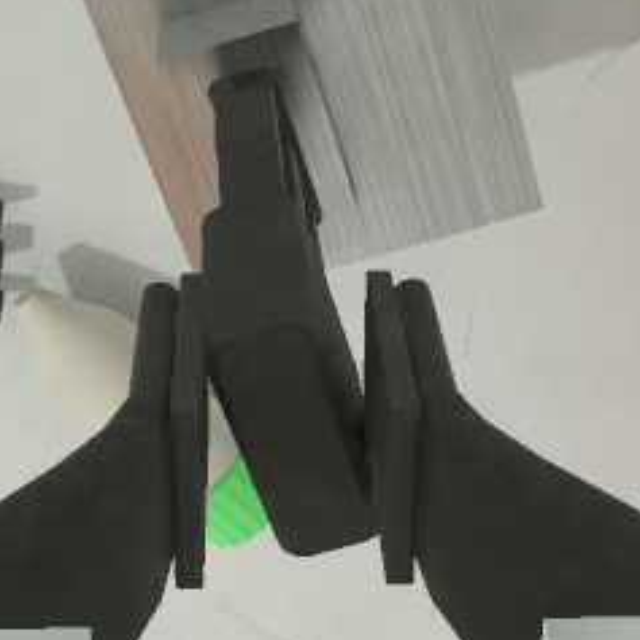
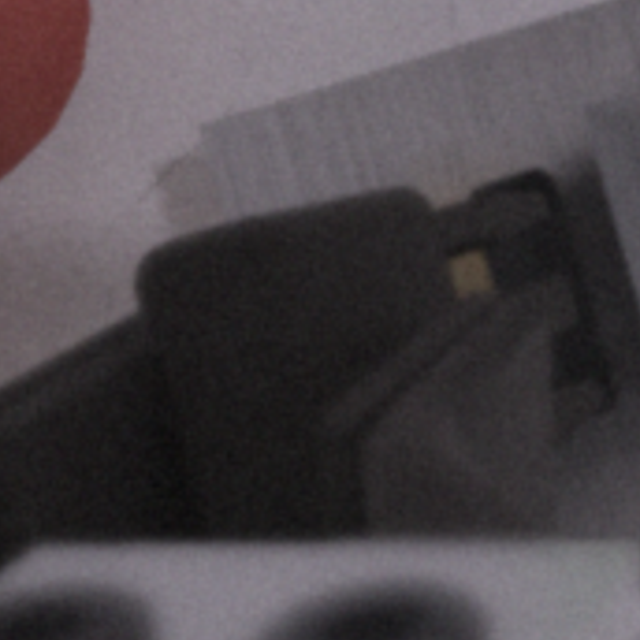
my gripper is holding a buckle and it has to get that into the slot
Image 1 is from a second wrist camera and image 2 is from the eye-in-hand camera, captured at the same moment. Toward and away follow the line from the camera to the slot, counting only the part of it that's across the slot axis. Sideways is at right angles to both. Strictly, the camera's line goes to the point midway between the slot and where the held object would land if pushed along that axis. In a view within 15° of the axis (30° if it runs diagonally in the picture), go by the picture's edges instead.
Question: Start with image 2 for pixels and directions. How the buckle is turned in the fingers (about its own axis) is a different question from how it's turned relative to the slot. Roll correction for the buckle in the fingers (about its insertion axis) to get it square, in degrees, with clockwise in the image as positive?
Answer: 17°
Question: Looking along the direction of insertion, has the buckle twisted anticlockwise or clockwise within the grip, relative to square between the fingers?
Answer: anticlockwise
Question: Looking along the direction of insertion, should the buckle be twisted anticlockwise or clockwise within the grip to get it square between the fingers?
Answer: clockwise
